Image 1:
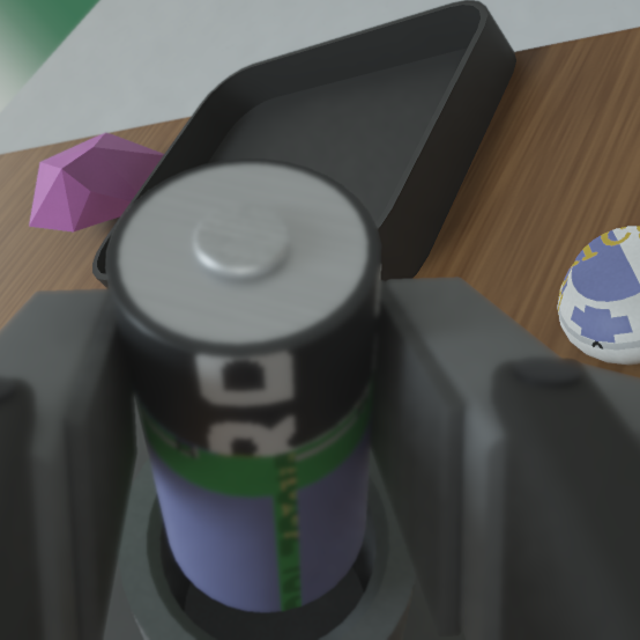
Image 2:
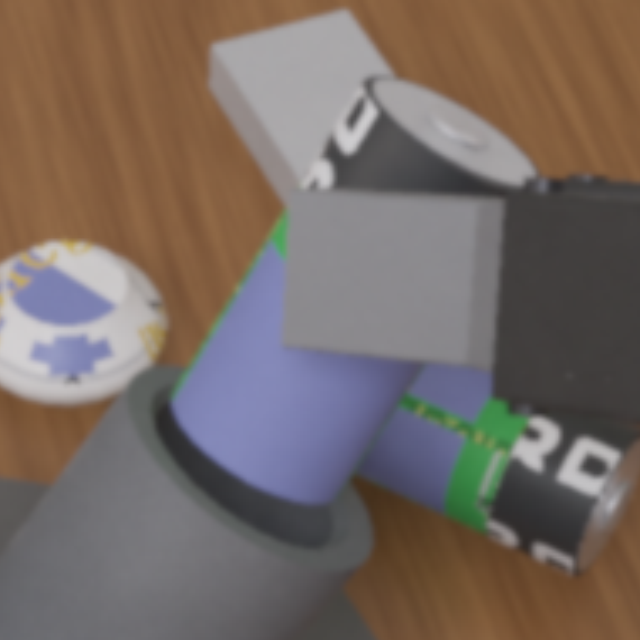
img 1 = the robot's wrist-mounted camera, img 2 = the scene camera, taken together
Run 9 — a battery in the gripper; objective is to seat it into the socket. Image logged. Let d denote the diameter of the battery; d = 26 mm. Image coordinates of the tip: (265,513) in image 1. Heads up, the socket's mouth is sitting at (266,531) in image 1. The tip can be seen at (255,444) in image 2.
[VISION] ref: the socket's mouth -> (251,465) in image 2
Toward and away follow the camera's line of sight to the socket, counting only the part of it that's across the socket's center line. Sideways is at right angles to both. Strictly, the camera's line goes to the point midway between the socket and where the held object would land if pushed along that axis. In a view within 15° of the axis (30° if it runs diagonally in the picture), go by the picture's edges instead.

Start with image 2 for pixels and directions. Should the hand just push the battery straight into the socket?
Not yet. Swing the battery's tail end 5° right, pivoting on its tip. Shift the battery 1.3 mm right. Then slide it straight in.
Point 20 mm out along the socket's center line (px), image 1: (259,461)
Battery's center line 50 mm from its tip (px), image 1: (242,244)
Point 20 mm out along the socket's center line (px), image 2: (337,354)
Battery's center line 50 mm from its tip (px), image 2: (454,131)
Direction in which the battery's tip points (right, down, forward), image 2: [-0.44, 0.77, 0.46]
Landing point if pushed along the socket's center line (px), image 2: (244,458)
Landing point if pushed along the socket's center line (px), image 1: (266,521)
